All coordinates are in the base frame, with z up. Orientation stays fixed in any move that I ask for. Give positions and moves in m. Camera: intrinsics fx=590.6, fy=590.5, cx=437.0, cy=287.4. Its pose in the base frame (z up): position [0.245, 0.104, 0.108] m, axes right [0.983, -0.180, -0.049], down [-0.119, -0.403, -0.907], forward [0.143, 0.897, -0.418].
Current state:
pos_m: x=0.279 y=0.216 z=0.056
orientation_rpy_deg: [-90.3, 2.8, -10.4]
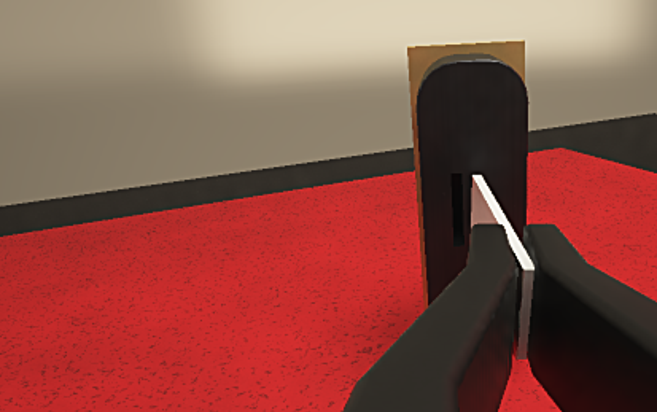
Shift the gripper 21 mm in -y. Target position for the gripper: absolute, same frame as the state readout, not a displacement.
x=0.279 y=0.195 z=0.056

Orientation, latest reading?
[-90.3, 2.8, -10.4]

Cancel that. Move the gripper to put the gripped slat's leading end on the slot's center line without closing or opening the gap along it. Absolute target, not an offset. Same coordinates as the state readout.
x=0.274 y=0.217 z=0.055
